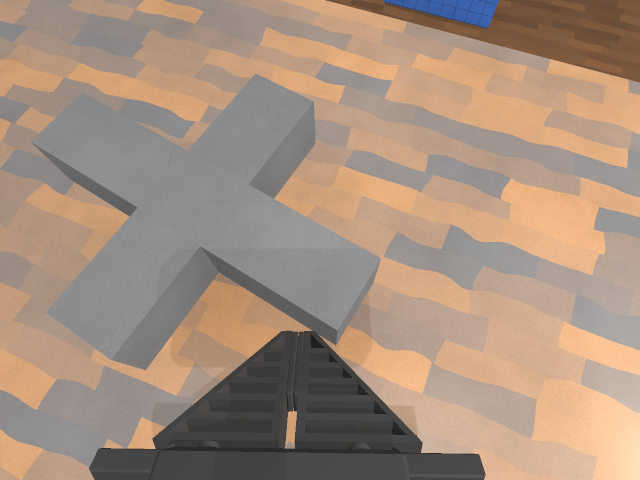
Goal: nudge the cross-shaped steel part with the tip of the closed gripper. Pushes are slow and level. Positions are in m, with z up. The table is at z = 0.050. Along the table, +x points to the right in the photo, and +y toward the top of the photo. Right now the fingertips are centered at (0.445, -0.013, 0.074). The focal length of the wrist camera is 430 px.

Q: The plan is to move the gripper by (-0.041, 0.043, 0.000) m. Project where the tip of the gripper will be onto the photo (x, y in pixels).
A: (192, 224)

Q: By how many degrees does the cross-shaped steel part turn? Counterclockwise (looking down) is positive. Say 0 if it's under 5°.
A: 0

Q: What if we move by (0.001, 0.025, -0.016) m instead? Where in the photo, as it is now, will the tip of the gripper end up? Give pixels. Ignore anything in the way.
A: (304, 283)

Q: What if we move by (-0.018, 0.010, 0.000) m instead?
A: (247, 309)
